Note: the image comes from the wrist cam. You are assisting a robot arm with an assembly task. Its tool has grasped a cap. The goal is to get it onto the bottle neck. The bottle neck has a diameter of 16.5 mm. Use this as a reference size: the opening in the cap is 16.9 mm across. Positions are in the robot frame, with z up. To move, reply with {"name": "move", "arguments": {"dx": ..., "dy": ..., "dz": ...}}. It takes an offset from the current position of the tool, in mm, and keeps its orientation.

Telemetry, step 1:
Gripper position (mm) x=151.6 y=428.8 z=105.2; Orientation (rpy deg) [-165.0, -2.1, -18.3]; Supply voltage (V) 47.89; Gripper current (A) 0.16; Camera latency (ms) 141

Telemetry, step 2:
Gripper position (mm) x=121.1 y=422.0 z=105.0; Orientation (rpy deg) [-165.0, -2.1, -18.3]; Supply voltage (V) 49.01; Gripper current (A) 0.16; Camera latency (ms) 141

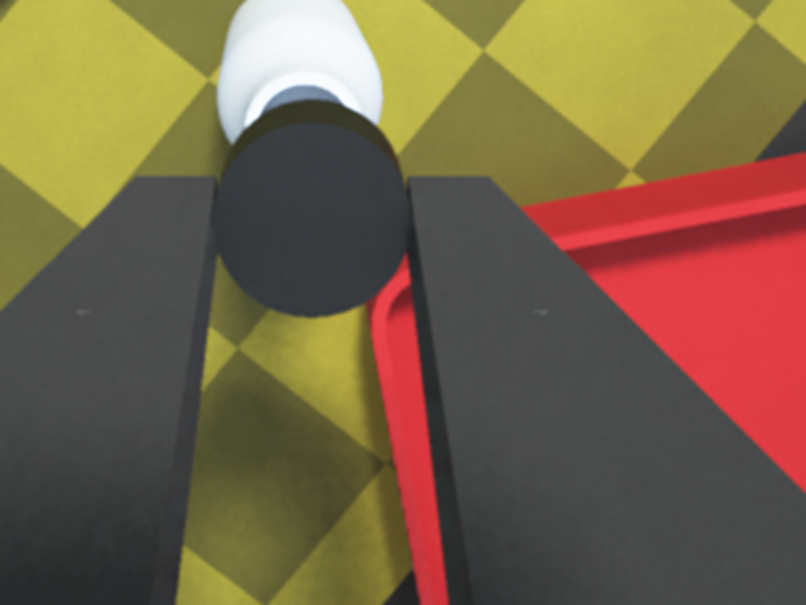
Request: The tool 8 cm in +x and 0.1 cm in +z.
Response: {"name": "move", "arguments": {"dx": 80.0, "dy": 0.0, "dz": 1.0}}
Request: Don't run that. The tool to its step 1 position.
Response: {"name": "move", "arguments": {"dx": 30.5, "dy": 6.8, "dz": 0.2}}
